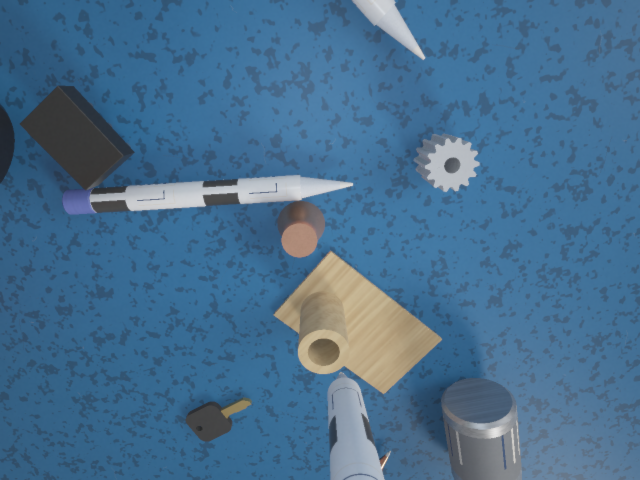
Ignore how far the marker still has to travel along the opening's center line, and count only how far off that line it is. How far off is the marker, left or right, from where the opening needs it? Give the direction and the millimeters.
7 mm right
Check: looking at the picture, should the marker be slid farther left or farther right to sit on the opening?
Farther left
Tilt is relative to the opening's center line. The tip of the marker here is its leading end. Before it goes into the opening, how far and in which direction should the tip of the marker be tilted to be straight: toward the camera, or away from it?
20° toward the camera
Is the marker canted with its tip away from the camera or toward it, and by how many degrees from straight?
Tip away from the camera, 20°
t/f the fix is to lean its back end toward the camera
false
